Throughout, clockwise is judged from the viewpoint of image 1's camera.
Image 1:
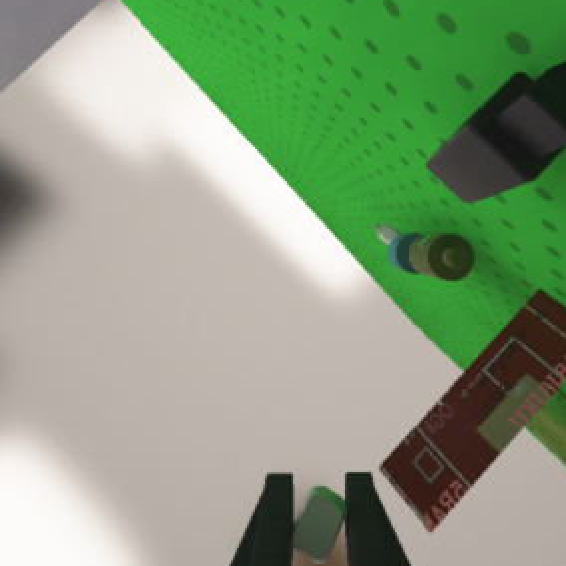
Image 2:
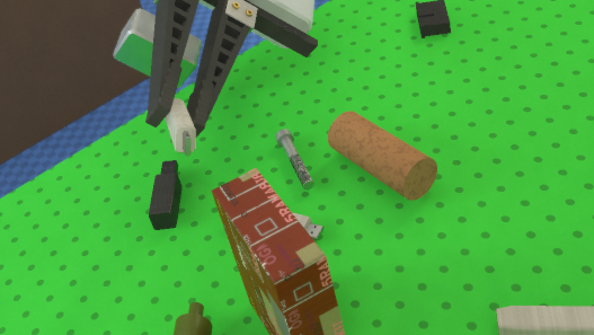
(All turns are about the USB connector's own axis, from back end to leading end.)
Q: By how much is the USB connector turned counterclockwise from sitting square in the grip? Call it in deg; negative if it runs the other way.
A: -28.9

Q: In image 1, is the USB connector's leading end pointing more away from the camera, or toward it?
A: away
